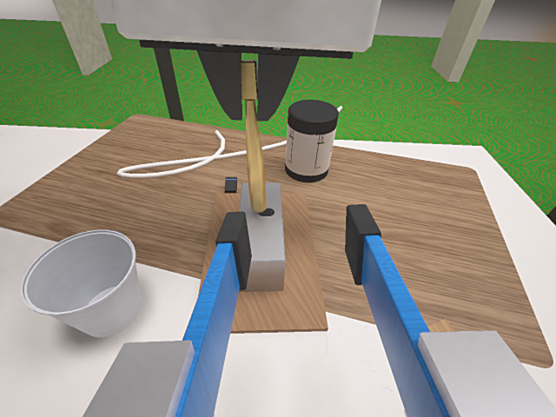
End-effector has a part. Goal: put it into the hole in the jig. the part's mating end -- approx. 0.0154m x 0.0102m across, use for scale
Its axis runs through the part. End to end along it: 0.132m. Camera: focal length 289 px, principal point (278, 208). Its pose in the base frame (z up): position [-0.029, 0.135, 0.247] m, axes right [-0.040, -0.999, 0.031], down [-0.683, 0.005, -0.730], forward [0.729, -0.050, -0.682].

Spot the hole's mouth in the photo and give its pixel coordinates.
(266, 212)
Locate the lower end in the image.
(259, 210)
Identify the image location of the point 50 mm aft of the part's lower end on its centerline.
(255, 165)
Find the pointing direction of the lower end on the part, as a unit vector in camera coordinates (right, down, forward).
[0.02, 0.77, 0.64]
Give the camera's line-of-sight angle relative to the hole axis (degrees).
46°
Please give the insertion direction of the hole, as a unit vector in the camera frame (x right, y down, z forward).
[-0.03, 0.73, 0.68]
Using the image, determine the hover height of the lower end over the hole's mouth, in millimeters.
2.6 mm
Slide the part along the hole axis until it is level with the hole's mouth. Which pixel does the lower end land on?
(259, 212)
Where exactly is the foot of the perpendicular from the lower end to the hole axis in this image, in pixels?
(266, 210)
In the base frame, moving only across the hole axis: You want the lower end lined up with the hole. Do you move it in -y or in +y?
-y
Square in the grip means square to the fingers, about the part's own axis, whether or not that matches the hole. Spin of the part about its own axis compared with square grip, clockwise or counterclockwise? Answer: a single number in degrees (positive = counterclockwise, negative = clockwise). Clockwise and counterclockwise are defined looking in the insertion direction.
-10
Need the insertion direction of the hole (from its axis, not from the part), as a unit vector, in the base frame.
[0.00, 0.00, -1.00]
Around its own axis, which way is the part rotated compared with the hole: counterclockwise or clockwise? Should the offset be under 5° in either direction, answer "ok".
clockwise
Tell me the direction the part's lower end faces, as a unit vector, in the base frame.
[-0.06, -0.05, -1.00]
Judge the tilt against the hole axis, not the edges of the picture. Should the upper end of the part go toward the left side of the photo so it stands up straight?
No
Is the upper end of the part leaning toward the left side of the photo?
Yes
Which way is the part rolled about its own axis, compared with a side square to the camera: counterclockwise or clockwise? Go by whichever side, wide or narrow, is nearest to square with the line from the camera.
clockwise
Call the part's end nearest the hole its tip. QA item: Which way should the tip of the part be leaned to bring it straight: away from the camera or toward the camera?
The tip should be leaned 3° away from the camera.
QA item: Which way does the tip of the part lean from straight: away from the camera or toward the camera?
The tip leans 3° toward the camera.
